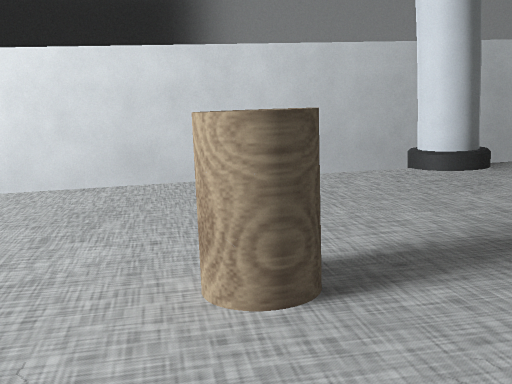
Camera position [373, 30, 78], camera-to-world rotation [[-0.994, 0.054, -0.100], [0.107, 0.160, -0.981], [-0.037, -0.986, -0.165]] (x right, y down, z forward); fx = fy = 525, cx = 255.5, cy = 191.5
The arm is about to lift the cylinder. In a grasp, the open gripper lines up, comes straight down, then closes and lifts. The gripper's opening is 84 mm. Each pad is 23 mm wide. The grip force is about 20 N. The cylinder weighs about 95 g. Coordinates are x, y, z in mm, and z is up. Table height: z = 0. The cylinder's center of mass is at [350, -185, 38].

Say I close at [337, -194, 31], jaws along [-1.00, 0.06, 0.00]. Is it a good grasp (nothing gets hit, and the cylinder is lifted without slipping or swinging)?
Yes
